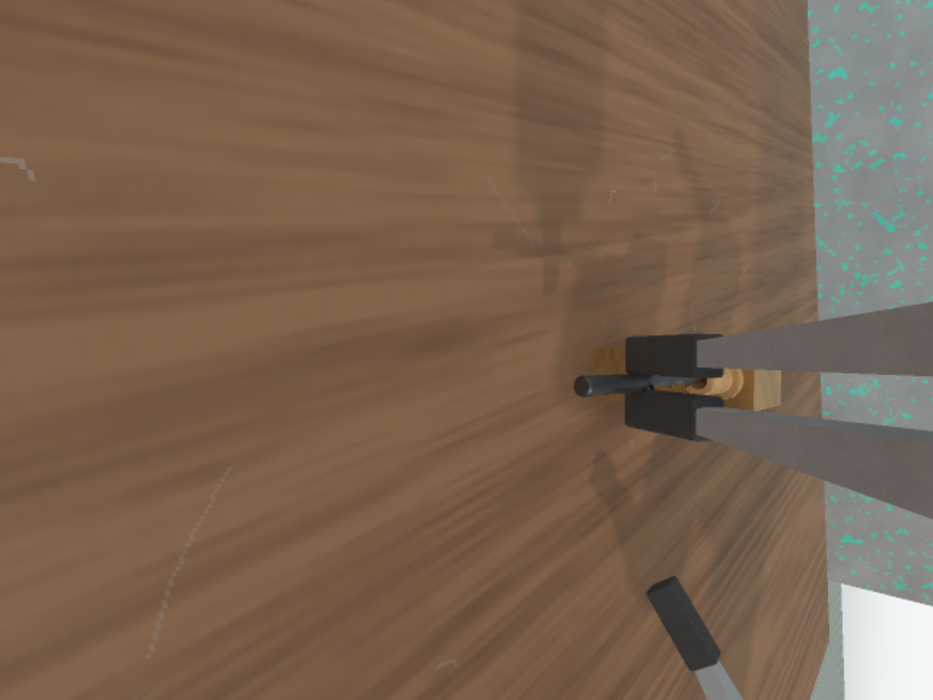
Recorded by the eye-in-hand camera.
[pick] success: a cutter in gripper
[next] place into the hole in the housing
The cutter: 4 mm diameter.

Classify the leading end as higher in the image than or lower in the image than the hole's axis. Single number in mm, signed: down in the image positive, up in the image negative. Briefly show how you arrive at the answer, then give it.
Leading end at (693, 378), hole at (698, 380)
Gap along the axis ≈ 2.9 mm
Pushed straight in, it lands at (697, 378)
Its miss has a component of 2.2 px up in the image
Scale that way ≈ 3.78 px/mm
Offset = 2.2 / 3.78 = 0.6 mm
So: -0.6
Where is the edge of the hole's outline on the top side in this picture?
(697, 371)
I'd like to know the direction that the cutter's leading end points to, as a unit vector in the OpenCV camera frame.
[0.69, 0.01, 0.72]
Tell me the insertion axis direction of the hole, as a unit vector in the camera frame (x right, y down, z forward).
[0.69, 0.01, 0.72]
